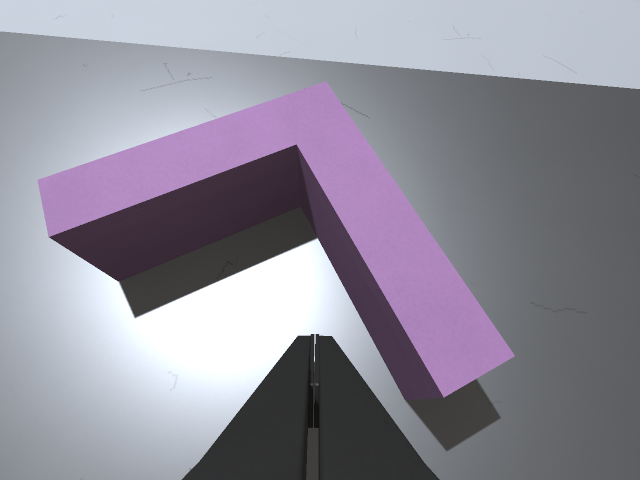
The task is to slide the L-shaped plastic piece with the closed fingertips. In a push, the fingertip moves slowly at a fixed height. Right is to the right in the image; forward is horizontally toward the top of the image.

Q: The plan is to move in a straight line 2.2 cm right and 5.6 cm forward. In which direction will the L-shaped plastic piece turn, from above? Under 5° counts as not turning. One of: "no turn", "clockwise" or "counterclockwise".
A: counterclockwise
